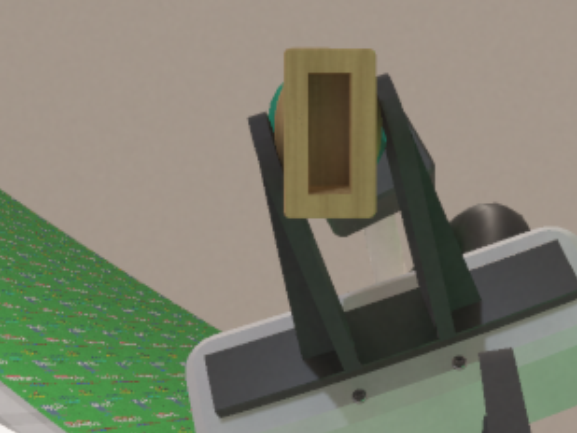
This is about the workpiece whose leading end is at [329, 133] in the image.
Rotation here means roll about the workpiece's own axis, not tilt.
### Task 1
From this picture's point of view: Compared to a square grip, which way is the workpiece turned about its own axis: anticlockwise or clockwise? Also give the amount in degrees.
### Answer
18° clockwise
